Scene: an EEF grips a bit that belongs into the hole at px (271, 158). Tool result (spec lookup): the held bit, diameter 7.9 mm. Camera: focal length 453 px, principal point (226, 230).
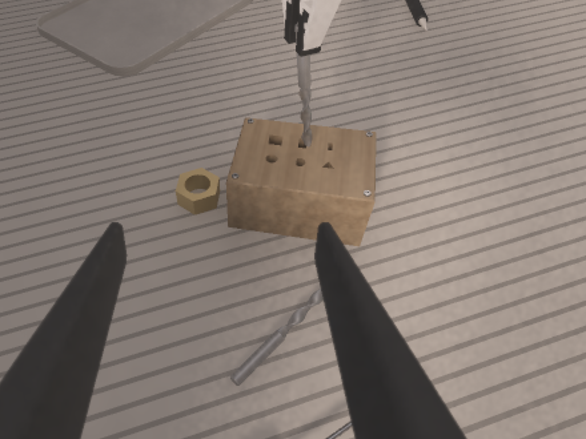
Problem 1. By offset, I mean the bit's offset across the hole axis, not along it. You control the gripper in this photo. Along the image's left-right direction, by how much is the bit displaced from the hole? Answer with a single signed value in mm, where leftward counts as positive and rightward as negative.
-24 mm
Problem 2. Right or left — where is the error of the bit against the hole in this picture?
Right
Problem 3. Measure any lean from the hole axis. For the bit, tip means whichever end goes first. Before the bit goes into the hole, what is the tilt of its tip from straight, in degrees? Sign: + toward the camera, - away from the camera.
-5°
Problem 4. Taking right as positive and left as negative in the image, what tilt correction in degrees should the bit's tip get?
-8°
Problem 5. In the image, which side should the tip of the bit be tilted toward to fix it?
Left
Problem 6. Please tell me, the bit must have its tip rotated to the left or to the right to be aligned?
To the left.
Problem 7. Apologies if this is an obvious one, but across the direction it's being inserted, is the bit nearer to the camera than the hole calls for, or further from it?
further
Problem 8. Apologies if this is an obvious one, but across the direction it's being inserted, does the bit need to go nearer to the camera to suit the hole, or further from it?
nearer
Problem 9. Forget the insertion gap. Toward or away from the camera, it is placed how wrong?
Too far away from the camera
